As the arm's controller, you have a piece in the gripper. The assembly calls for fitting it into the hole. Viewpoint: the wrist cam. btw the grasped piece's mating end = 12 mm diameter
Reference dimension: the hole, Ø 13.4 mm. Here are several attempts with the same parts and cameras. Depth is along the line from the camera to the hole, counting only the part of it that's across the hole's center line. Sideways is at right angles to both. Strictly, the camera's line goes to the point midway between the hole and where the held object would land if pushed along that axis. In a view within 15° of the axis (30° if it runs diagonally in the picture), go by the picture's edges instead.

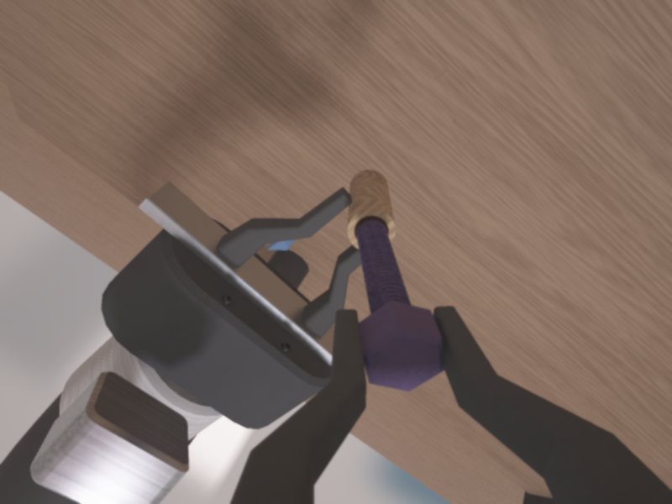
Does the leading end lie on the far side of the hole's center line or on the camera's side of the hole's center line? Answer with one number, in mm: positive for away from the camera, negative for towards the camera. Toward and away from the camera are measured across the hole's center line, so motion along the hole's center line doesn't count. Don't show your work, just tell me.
0.2
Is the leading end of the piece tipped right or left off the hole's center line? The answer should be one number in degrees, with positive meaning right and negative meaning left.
-5
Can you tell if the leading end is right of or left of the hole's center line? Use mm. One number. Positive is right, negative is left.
0.0
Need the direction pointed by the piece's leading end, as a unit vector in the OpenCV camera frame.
[-0.04, -0.50, 0.86]

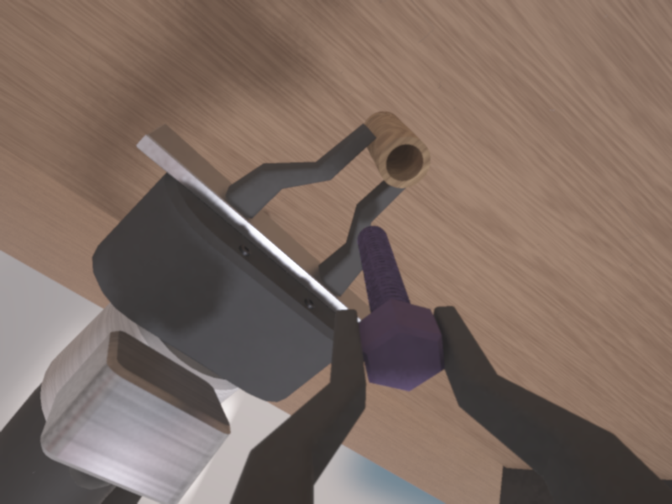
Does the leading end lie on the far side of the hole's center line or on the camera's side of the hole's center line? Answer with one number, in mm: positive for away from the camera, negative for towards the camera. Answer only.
21.2
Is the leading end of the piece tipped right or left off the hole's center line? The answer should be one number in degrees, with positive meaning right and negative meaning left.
1
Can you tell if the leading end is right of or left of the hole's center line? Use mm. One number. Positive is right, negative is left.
-22.3
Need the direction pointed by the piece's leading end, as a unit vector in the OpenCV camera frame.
[-0.03, -0.47, 0.88]

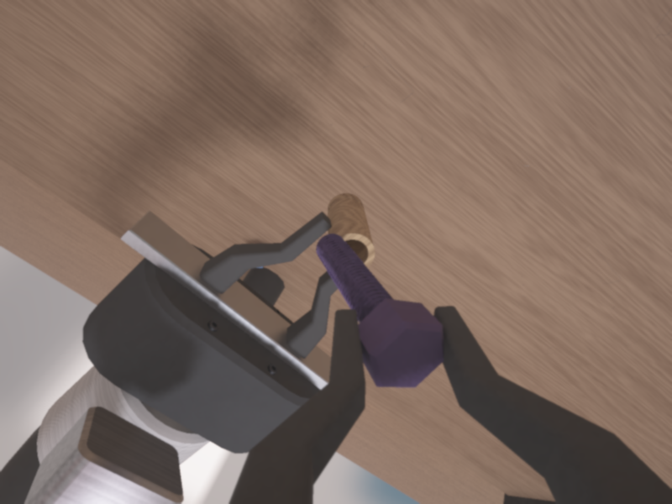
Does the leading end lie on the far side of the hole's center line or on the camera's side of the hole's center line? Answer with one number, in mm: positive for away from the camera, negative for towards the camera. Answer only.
-7.2
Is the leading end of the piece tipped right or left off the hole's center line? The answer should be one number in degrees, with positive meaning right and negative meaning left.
-16
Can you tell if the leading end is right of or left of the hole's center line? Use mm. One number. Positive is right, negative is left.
-8.2
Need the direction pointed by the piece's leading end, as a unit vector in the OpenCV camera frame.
[-0.30, -0.41, 0.86]
